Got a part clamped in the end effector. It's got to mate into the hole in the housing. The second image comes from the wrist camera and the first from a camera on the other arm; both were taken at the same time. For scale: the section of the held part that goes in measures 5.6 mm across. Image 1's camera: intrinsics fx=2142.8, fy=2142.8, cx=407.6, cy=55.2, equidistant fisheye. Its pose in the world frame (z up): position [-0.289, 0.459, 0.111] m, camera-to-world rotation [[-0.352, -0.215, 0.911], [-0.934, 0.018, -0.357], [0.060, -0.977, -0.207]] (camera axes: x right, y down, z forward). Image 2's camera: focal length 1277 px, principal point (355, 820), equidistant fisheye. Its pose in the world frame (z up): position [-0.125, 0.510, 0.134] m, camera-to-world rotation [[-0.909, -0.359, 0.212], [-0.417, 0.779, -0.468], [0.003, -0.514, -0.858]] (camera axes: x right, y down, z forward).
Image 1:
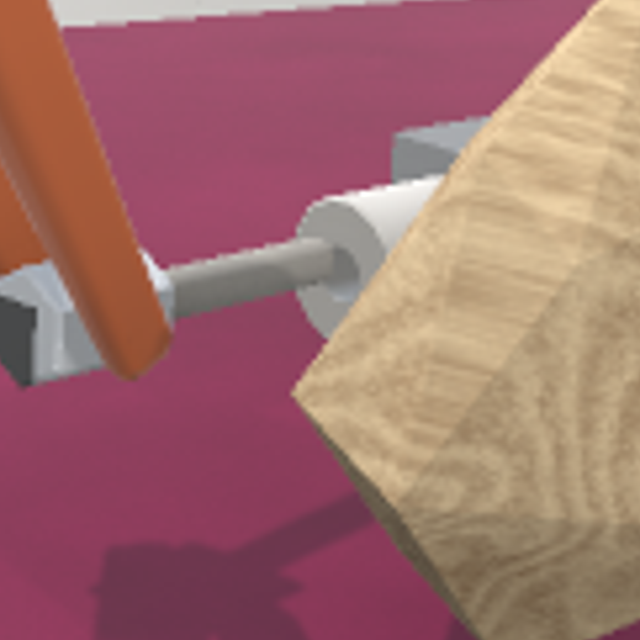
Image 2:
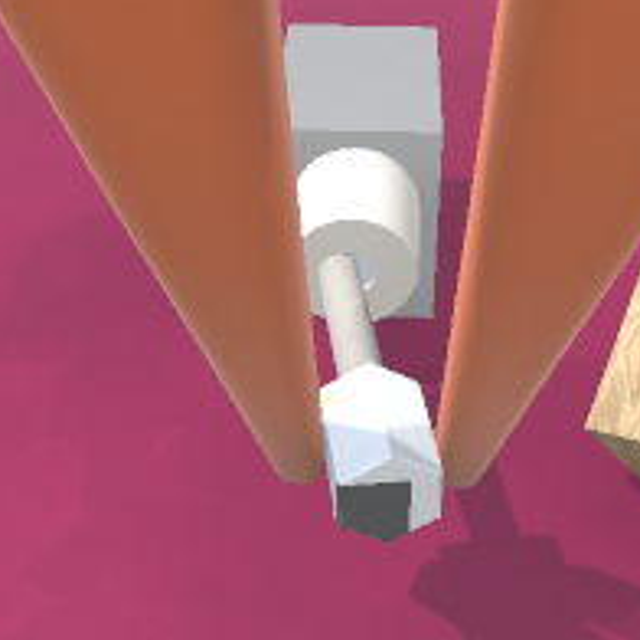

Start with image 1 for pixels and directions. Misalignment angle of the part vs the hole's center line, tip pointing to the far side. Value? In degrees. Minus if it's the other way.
9
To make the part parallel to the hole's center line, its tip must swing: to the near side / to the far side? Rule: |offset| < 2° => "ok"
near side
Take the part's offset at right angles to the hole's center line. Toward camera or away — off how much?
1.0 mm away from the camera.
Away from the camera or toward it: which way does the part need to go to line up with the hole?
toward
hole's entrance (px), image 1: (340, 274)
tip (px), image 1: (315, 260)
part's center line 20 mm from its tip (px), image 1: (200, 287)
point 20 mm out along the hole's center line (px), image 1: (207, 304)
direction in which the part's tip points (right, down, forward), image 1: [0.60, -0.08, 0.79]
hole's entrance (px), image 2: (352, 272)
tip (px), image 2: (338, 272)
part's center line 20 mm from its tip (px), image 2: (357, 356)
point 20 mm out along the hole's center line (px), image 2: (347, 363)
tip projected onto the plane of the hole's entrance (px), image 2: (338, 262)
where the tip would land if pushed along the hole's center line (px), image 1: (331, 257)
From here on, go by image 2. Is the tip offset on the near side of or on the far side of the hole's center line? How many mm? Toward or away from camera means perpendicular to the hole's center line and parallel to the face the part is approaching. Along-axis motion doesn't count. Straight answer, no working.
1.6 mm to the near side
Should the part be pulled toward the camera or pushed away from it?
pushed
